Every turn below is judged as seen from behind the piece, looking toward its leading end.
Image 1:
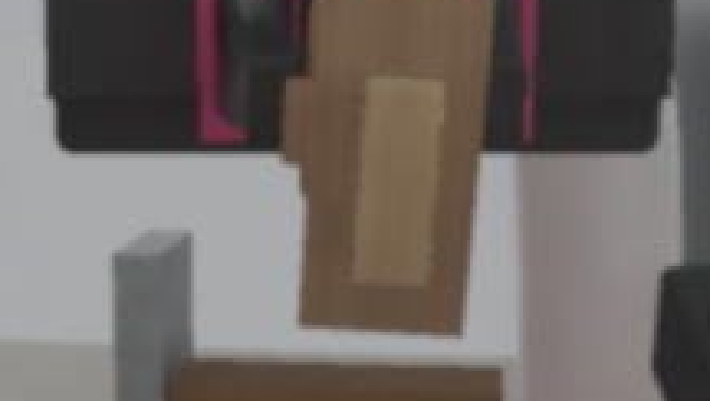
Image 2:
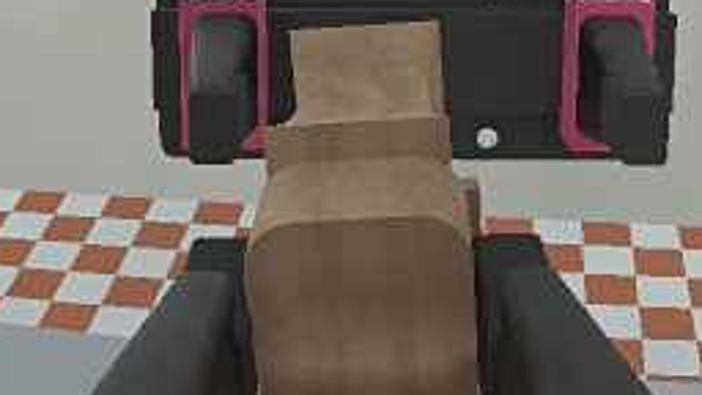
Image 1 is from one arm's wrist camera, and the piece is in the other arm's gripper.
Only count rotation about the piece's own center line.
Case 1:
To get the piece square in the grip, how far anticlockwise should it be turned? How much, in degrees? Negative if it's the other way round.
-4

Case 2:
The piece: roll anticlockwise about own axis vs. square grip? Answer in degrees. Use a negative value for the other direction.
4
